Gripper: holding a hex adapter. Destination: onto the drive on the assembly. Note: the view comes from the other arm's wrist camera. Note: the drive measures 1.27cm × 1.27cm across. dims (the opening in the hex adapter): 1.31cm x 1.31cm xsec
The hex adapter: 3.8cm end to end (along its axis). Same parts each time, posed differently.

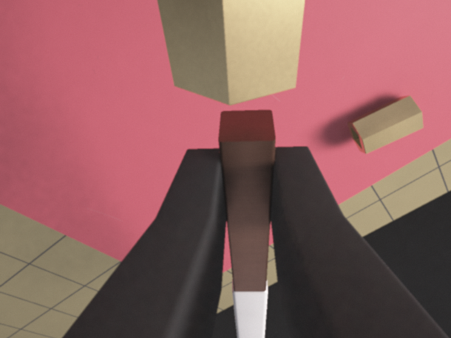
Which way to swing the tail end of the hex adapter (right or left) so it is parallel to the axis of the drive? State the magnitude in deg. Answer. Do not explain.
0.0°
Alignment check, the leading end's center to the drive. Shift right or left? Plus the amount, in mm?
Right, 2 mm

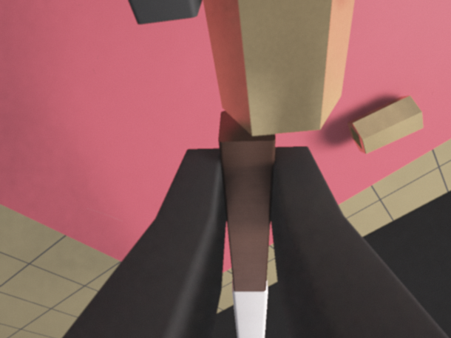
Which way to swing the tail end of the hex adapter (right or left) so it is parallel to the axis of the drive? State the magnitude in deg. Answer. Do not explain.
Right, 4.5°
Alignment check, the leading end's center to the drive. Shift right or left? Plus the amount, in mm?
Left, 8 mm

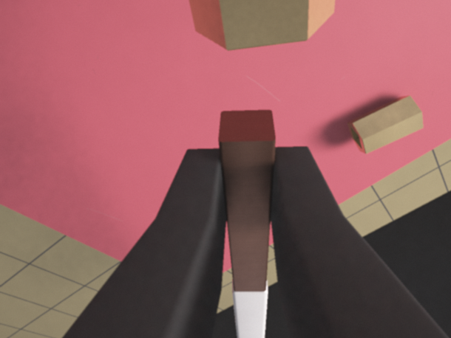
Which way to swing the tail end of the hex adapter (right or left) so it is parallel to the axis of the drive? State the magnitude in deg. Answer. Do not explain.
Right, 5.1°
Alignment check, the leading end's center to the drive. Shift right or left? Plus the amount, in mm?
Left, 3 mm
